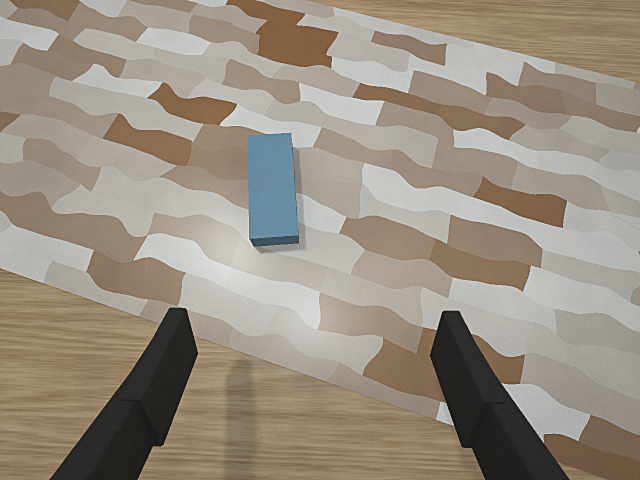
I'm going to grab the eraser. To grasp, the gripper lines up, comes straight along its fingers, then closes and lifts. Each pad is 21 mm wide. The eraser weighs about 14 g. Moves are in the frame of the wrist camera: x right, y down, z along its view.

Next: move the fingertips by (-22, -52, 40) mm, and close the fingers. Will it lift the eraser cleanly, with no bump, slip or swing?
Yes.

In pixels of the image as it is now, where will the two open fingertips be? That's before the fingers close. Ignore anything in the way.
(178, 199) and (359, 201)

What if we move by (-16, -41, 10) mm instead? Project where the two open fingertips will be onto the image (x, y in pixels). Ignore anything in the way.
(161, 219) and (385, 222)
